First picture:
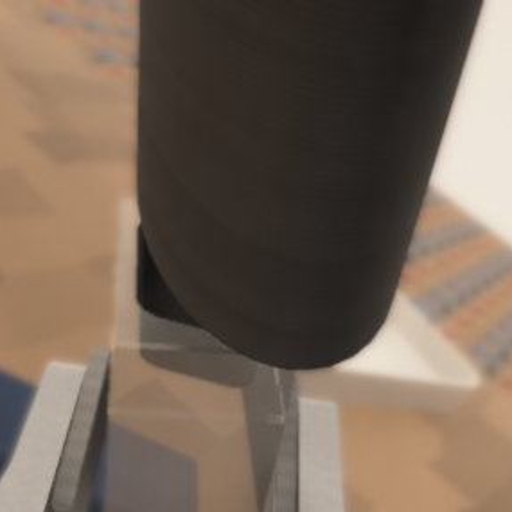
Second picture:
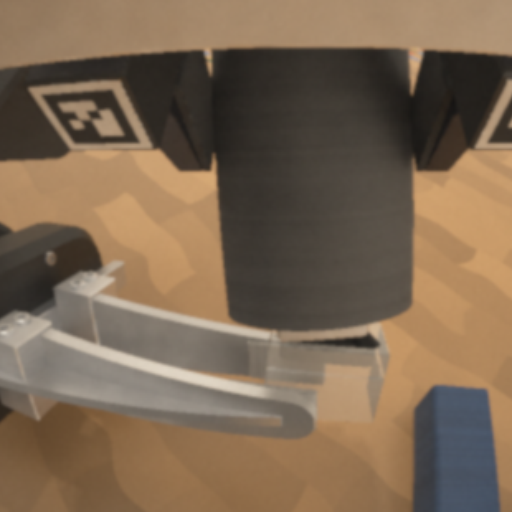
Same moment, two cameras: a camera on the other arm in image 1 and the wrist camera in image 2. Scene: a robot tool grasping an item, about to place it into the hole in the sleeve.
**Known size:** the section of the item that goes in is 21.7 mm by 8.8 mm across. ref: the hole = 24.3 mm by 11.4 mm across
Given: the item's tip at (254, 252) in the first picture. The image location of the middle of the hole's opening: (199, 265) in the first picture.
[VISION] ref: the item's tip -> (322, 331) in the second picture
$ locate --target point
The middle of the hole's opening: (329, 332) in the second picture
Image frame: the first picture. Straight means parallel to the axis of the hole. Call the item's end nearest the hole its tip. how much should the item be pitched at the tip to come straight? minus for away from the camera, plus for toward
+10°
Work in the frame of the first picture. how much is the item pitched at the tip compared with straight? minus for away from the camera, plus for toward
-10°
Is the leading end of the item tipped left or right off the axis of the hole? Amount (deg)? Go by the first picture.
1° right
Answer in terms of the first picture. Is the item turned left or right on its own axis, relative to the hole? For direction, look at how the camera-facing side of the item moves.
right
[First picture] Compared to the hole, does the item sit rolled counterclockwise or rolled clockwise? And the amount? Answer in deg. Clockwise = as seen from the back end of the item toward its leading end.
4° counterclockwise
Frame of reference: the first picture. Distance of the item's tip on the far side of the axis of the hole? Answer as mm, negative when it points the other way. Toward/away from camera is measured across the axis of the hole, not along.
-1.7
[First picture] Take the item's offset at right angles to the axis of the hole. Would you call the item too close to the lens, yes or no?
Yes
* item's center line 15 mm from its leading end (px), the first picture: (275, 110)
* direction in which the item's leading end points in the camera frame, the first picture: [-0.06, 0.65, 0.76]
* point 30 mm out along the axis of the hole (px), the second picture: (346, 222)
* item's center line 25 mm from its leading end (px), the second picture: (318, 232)
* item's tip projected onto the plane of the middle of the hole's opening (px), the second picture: (320, 341)
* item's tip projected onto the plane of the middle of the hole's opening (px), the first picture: (250, 280)
